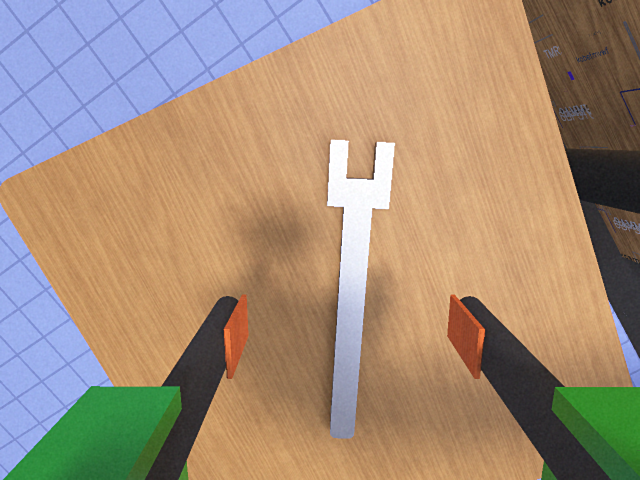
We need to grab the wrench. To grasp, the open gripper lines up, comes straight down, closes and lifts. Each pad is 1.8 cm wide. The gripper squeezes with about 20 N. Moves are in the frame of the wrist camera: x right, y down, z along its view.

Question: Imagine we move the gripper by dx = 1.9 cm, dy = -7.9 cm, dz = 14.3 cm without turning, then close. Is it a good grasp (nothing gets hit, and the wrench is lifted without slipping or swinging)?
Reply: No

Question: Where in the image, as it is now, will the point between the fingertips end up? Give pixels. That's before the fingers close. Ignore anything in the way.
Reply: (360, 174)
